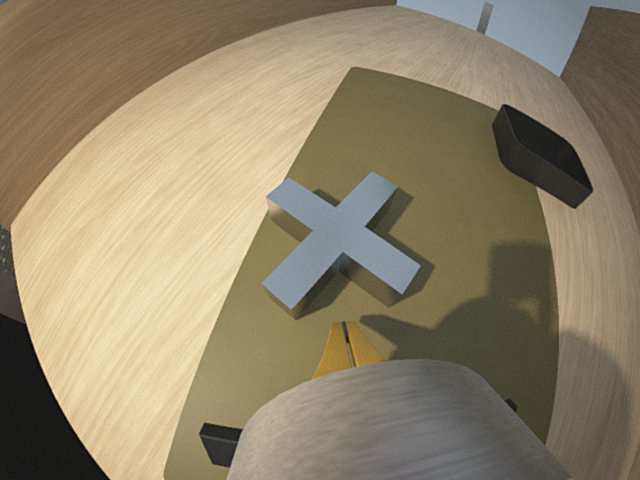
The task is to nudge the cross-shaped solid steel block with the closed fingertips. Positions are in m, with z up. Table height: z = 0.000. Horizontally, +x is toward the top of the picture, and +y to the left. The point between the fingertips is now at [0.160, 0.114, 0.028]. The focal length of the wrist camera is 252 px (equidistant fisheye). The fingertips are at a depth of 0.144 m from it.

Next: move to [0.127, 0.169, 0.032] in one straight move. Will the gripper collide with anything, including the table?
No.

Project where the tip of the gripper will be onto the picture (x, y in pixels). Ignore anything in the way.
[248, 376]

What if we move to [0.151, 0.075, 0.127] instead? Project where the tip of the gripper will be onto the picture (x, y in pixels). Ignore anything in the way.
[518, 277]

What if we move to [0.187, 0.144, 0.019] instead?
[296, 286]

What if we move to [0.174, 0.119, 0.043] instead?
[336, 295]

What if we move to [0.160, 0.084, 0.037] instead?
[395, 320]
